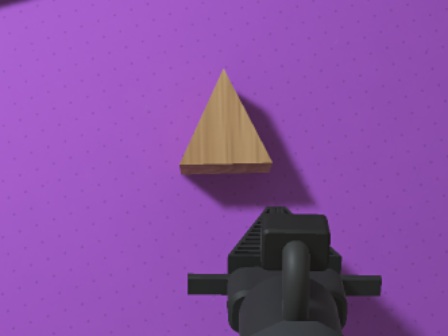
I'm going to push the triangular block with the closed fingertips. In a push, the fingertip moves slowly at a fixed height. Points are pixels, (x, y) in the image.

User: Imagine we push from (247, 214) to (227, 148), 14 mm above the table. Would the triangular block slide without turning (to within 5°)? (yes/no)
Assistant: yes
